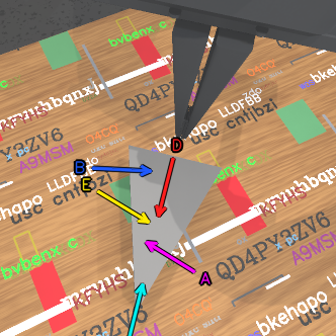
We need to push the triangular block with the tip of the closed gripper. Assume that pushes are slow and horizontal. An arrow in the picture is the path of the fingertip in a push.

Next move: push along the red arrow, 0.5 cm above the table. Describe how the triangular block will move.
It slides along with almost no turn.
